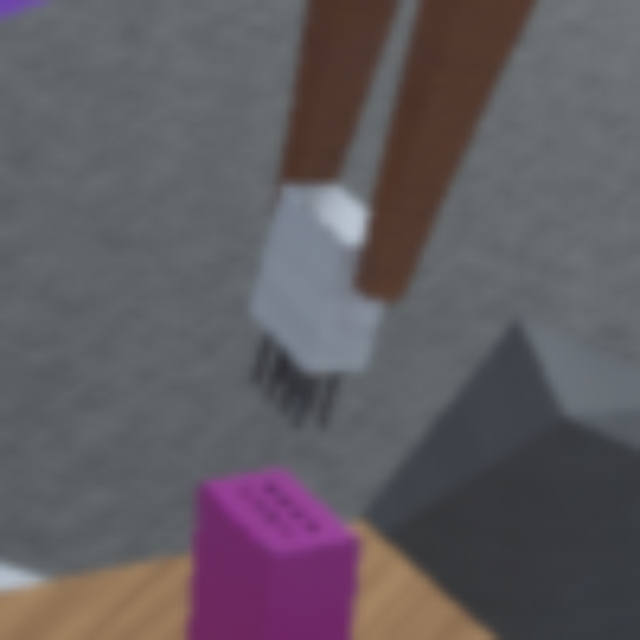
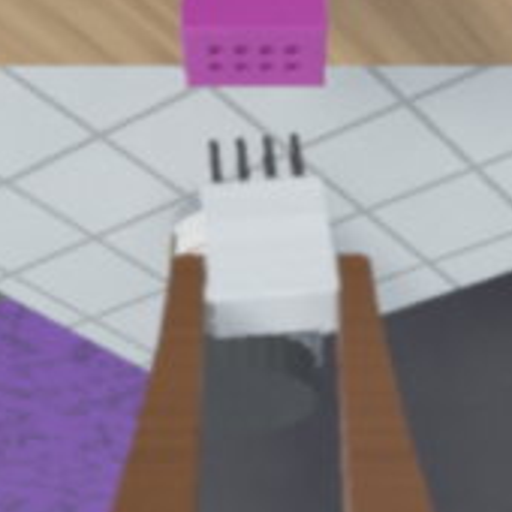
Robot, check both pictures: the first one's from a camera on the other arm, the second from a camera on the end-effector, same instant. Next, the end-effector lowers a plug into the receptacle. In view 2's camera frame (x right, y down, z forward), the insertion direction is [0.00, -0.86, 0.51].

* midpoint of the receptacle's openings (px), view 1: [278, 509]
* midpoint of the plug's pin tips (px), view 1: [288, 404]
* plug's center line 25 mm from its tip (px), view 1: [337, 227]
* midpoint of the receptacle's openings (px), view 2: [254, 59]
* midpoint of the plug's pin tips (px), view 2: [254, 148]
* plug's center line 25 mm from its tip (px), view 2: [273, 301]
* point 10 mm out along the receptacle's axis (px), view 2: [254, 118]
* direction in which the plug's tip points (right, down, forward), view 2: [-0.10, -0.78, 0.61]
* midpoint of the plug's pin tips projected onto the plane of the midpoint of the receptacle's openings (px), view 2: [254, 59]
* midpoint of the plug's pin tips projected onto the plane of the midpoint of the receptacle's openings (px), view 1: [278, 509]

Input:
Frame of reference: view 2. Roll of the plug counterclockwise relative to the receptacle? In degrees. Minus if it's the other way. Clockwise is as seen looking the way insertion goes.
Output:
-0.1

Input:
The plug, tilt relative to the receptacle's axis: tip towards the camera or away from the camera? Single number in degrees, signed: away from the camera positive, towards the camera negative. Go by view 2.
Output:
+7.4

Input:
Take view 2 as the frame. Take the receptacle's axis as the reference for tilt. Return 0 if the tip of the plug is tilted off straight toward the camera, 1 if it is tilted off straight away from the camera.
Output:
1

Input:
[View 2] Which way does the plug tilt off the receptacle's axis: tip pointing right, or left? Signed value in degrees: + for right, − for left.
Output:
-5.6

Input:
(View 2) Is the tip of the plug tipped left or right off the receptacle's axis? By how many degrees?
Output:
left, 5.6 deg

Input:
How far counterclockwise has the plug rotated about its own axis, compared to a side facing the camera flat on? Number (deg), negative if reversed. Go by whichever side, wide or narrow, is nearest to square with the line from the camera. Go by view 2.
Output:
-4.0
